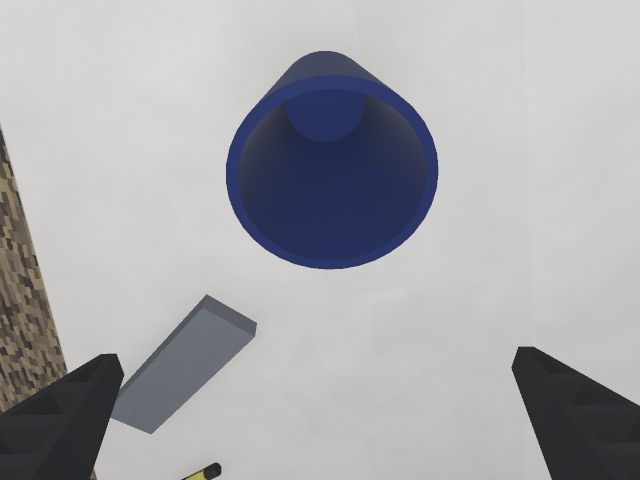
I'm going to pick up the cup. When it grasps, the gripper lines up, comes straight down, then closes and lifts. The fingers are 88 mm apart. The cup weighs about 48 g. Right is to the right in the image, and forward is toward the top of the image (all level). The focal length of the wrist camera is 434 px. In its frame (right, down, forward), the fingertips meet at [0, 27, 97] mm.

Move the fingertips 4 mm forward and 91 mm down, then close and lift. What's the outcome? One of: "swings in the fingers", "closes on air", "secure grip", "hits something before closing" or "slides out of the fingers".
secure grip

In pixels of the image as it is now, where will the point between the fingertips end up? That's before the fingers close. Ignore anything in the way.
[316, 173]

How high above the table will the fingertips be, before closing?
47 mm

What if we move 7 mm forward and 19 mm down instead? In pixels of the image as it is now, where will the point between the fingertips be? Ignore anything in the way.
[317, 283]

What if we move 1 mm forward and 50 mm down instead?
[316, 235]

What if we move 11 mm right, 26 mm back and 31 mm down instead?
[352, 340]

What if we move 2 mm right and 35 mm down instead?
[324, 266]

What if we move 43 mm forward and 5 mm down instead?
[317, 173]

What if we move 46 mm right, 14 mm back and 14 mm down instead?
[489, 356]

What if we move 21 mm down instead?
[317, 299]
